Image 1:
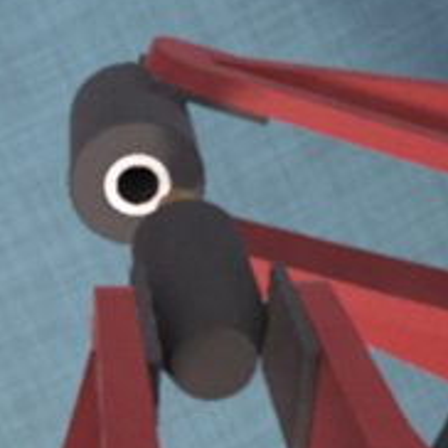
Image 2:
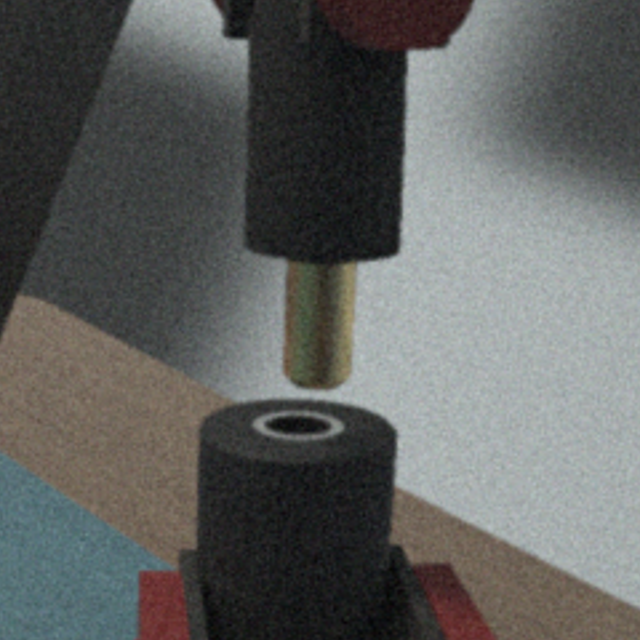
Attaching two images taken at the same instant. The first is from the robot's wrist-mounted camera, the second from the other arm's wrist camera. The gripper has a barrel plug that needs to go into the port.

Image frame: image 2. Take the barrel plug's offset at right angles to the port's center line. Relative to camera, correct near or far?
Far

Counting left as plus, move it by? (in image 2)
1 mm

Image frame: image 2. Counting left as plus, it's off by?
-1 mm

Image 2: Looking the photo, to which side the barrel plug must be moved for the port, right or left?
Left
